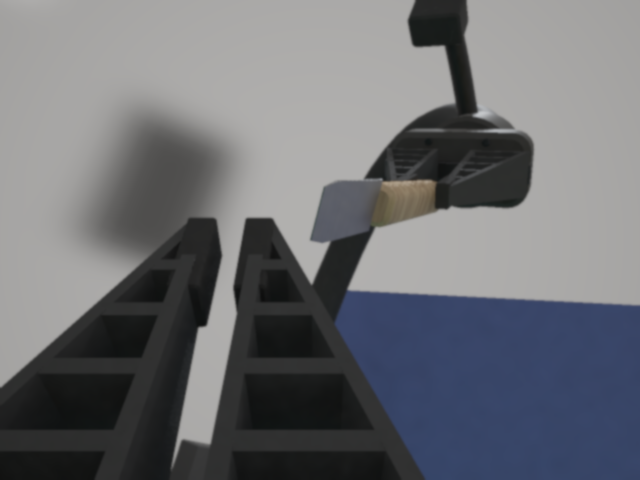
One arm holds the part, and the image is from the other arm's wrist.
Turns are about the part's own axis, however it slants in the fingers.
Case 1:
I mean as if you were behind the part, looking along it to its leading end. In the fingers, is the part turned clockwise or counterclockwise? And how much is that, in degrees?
counterclockwise, 13 degrees

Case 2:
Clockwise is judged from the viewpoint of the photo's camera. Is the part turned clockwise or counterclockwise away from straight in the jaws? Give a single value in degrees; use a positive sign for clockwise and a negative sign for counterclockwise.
13

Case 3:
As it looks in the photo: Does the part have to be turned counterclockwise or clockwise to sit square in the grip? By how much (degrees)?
counterclockwise, 13 degrees
